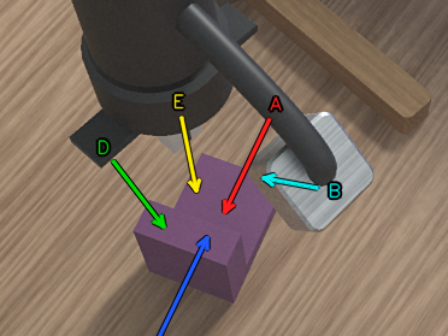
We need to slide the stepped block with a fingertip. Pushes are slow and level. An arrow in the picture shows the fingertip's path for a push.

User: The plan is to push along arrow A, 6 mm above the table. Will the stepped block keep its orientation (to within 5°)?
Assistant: Yes.
